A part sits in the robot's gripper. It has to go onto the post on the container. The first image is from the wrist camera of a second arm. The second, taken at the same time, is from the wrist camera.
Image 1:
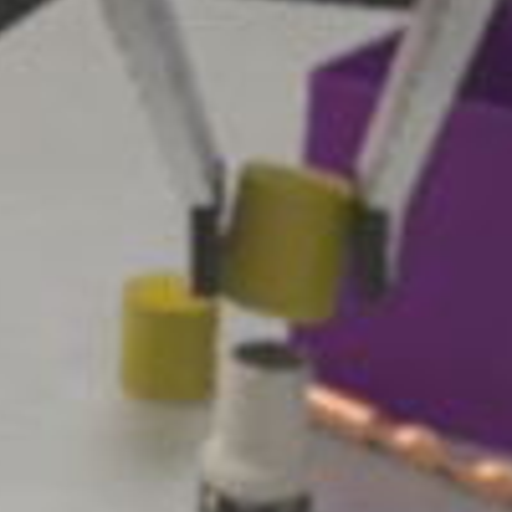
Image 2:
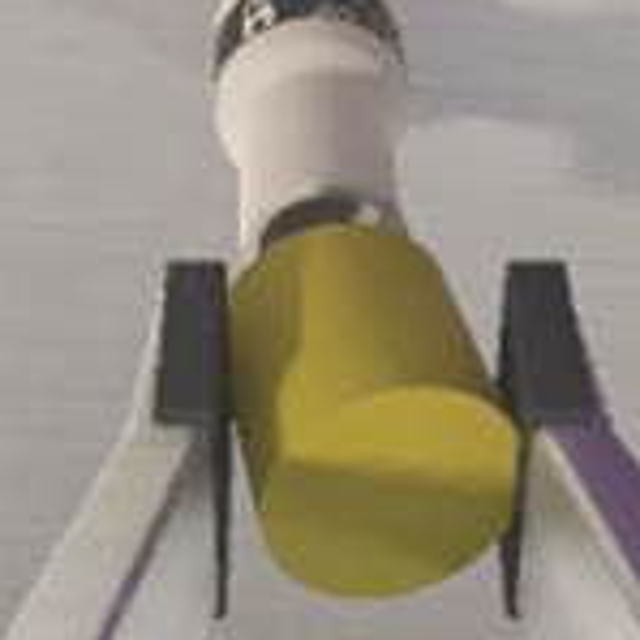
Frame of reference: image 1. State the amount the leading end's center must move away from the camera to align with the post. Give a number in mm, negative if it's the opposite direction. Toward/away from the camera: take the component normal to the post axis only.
-1
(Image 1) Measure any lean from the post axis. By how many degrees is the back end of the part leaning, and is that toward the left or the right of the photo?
9°, toward the right.
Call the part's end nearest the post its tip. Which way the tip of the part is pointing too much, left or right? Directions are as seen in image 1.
It points too much to the left.
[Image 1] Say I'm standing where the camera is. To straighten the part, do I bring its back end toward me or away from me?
Toward
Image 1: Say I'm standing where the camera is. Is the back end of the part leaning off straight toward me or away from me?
Away
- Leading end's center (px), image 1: (272, 299)
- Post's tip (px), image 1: (267, 355)
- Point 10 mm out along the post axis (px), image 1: (271, 304)
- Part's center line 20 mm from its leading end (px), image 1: (298, 193)
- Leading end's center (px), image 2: (333, 320)
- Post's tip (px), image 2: (326, 248)
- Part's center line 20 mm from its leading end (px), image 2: (387, 475)
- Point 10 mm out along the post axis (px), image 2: (332, 321)
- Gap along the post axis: 11 mm
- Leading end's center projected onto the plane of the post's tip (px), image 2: (326, 242)
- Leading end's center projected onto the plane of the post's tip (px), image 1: (267, 353)
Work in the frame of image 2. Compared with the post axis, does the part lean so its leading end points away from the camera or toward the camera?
Away
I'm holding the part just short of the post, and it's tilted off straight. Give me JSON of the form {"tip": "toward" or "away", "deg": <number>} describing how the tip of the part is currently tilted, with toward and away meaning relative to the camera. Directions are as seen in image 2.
{"tip": "away", "deg": 5}
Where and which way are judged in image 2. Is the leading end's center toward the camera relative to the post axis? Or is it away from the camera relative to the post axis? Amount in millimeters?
Toward, 1 mm
